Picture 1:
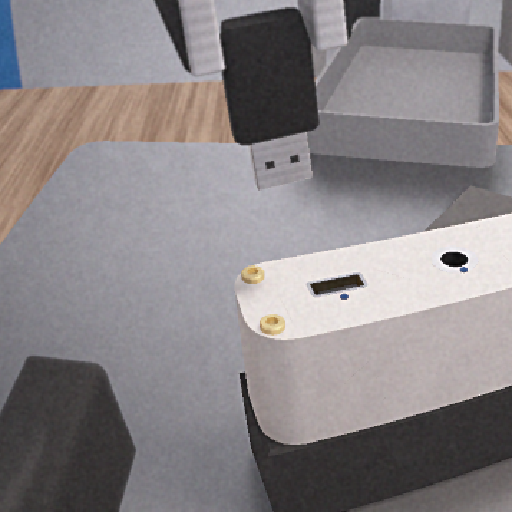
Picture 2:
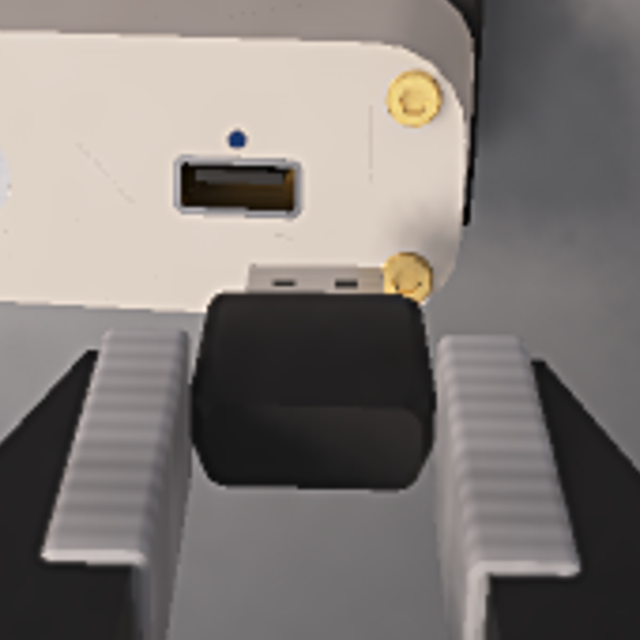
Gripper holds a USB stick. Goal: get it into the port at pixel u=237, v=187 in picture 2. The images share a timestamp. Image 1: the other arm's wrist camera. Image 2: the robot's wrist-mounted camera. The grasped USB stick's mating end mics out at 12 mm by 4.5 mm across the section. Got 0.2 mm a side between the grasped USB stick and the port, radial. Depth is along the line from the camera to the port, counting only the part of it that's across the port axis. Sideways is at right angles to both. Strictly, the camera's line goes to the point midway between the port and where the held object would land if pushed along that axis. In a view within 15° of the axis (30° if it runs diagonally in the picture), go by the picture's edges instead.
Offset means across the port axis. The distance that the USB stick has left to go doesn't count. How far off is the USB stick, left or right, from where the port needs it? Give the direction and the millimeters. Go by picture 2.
10.9 mm right
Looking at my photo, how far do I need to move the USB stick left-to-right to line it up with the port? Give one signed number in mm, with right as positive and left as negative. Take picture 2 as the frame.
-10.9 mm
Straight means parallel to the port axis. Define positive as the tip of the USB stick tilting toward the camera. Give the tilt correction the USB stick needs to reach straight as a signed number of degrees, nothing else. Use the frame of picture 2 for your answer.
4.9
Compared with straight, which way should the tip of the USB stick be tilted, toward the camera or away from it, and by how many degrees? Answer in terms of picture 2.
Toward the camera, 4.9°
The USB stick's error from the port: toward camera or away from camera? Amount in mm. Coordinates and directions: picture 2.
Toward camera, 4.7 mm.
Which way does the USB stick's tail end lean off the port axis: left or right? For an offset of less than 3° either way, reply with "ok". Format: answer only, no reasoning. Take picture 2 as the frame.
right
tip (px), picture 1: (283, 179)
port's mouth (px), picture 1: (337, 284)
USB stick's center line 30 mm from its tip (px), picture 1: (264, 49)
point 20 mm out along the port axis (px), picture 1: (335, 213)
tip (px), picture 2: (315, 288)
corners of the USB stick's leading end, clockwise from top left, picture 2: (248, 263), (382, 266), (381, 313), (248, 311)
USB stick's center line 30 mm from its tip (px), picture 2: (312, 412)
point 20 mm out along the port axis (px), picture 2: (206, 247)
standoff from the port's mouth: 31.1 mm
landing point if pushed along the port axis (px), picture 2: (347, 187)
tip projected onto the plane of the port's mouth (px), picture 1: (290, 295)
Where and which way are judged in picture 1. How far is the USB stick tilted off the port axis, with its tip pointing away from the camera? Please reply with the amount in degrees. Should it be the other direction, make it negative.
4.4
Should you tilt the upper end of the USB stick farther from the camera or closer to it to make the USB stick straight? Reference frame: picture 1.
farther
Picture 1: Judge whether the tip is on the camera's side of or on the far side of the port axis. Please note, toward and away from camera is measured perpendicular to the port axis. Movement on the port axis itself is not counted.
camera's side
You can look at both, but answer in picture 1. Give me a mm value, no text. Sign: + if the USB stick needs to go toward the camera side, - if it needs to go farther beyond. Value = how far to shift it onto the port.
-3.6
